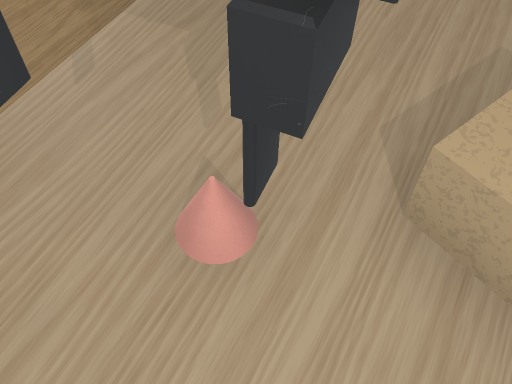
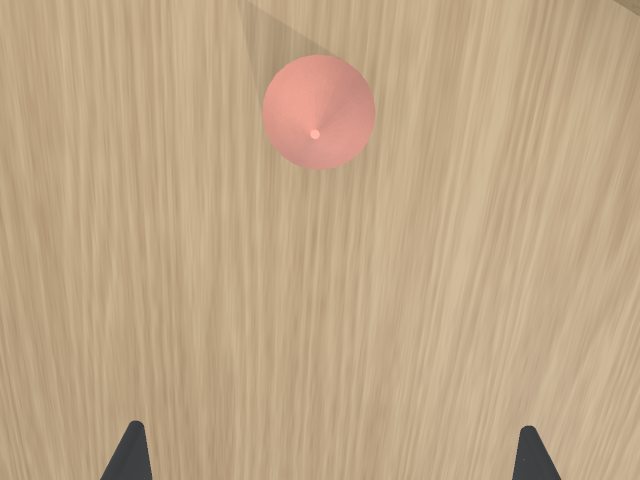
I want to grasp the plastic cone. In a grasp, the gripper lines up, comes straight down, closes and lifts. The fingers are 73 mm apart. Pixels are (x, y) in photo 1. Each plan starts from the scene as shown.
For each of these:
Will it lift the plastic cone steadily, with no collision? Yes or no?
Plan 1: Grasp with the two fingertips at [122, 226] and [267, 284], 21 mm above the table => No
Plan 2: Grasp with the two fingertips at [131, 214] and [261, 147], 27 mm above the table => No
